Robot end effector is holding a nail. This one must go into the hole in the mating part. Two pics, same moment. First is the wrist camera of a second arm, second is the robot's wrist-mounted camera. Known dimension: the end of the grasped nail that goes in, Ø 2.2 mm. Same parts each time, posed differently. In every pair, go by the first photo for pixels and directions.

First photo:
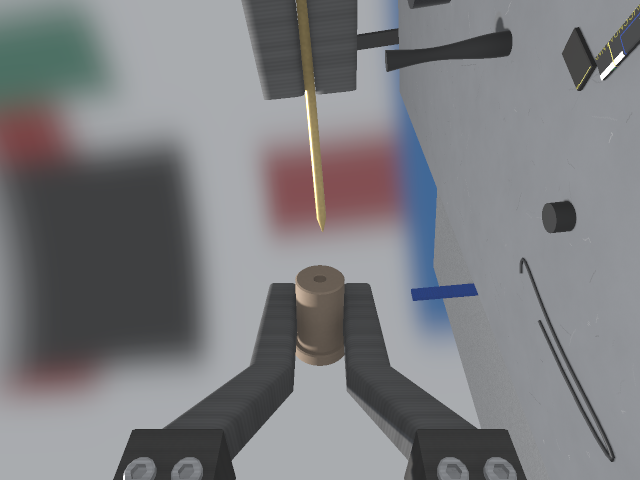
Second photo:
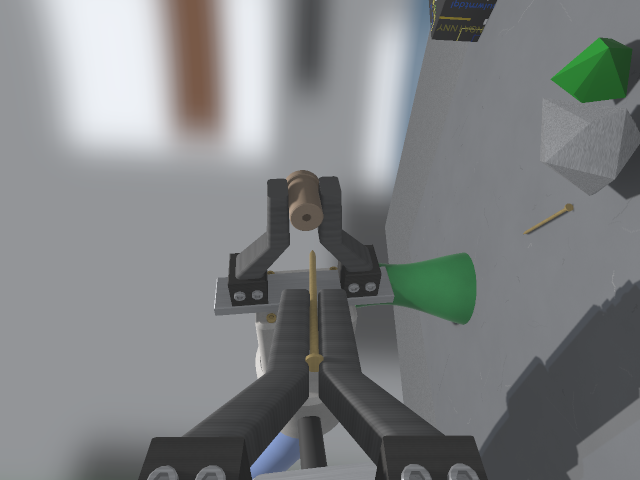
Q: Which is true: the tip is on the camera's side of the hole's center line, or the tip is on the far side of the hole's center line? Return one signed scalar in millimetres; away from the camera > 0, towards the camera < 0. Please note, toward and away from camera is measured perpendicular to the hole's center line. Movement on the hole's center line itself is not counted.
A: -3.2
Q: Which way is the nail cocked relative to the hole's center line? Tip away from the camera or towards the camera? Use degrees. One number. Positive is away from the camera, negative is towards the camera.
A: -10.6
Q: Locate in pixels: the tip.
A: [322, 231]

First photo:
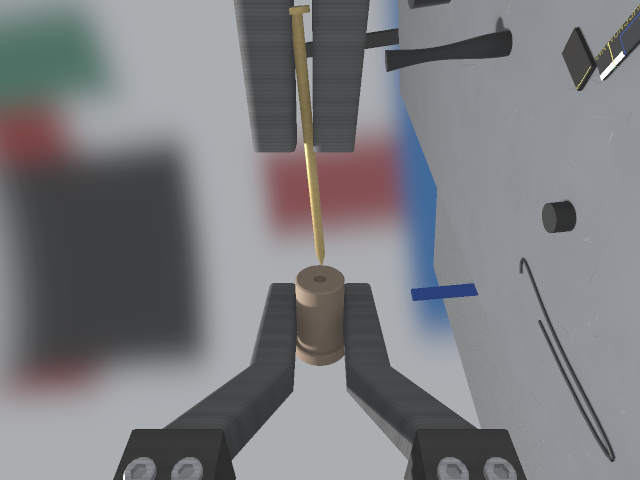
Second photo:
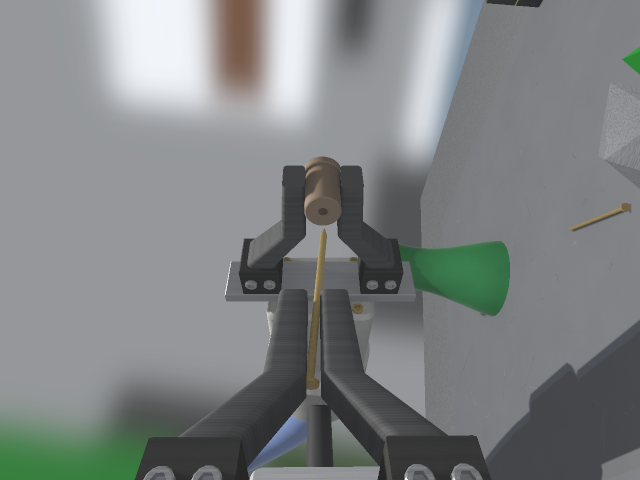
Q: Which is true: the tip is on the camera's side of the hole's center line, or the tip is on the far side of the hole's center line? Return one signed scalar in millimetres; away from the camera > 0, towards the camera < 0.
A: -2.5
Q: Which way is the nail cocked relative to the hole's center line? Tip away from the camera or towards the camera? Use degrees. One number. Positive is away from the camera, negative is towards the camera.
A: 2.6
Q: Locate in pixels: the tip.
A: [321, 265]

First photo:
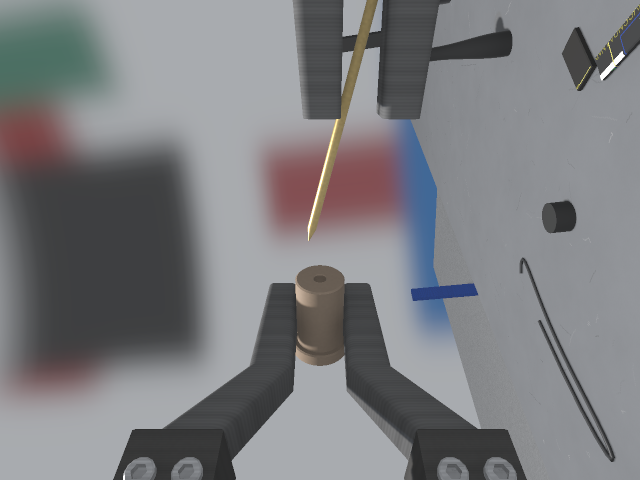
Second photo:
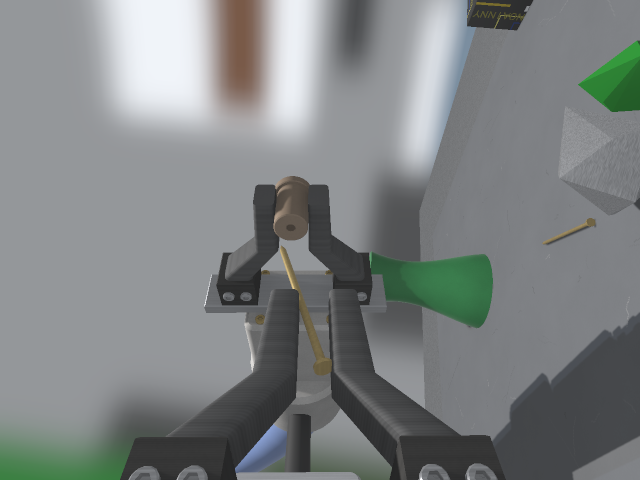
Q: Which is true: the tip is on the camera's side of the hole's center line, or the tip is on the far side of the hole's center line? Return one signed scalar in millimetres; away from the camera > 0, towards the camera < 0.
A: 1.0
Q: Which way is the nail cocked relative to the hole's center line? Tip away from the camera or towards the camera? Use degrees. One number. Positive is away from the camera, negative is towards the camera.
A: -8.7
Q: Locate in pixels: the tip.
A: [308, 240]

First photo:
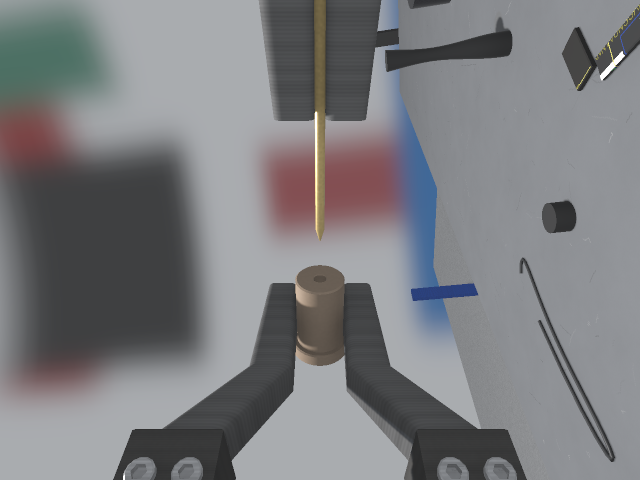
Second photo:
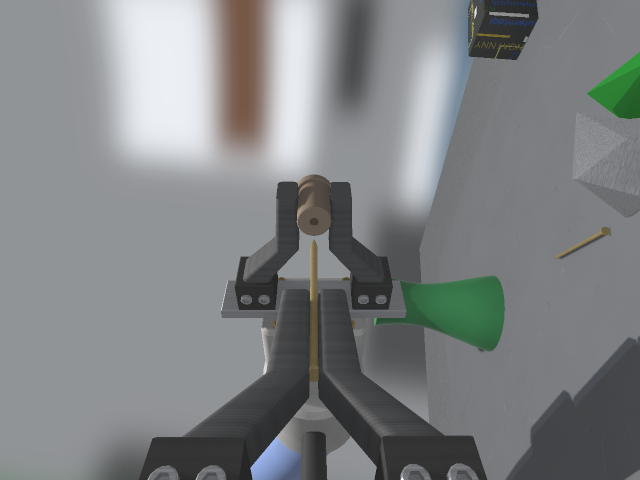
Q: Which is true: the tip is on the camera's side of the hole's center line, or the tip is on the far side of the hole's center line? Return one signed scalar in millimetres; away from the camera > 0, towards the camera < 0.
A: 0.0
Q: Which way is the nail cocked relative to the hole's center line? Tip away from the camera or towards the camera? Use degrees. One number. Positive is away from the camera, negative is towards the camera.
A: 0.0
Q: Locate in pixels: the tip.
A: [319, 240]

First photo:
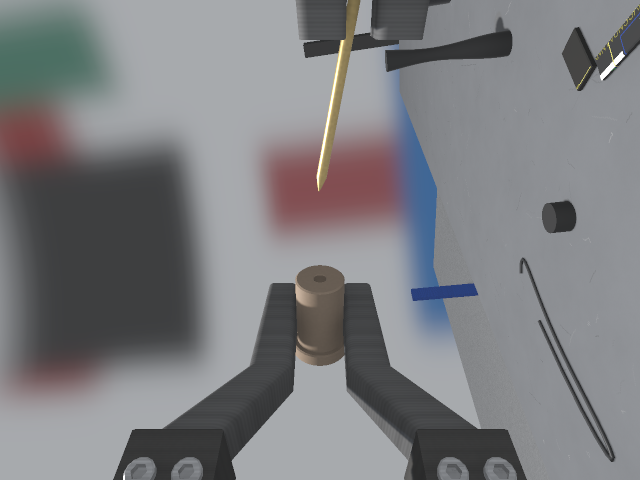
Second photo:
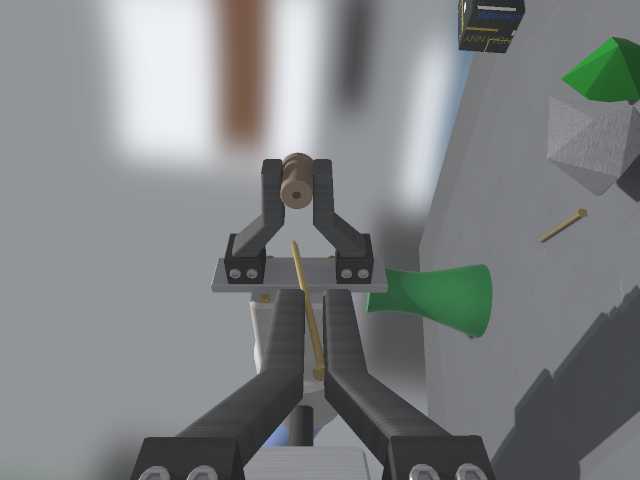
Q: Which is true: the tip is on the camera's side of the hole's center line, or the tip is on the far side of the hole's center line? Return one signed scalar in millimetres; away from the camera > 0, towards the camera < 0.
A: -3.3
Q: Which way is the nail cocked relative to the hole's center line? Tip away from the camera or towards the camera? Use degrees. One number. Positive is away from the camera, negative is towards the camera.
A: 0.3
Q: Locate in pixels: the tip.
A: [318, 191]
